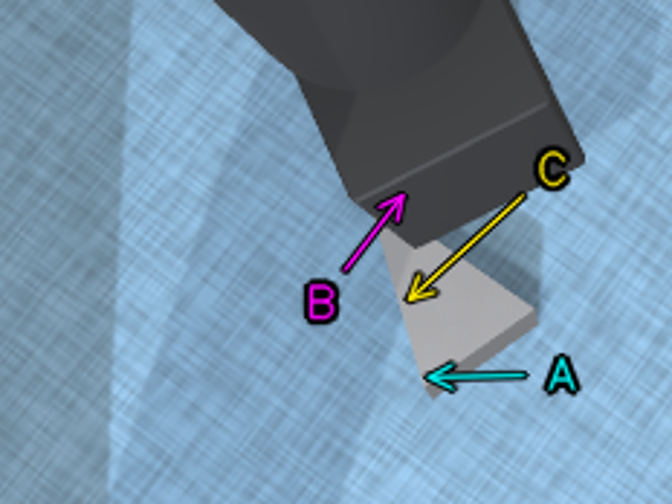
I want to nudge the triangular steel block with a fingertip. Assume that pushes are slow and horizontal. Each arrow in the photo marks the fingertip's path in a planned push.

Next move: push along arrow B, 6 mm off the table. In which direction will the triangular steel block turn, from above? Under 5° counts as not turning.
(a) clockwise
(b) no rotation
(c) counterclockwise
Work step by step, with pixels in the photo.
The push goes from (345, 269) to (402, 195).
In the photo, it goes mostly up.
The center of mass is at (445, 303). Projected to the push's height, it's at (447, 307).
The push's line passes left of the center of mass.
Pushing up, left of the center of mass, turns it clockwise.
Answer: a
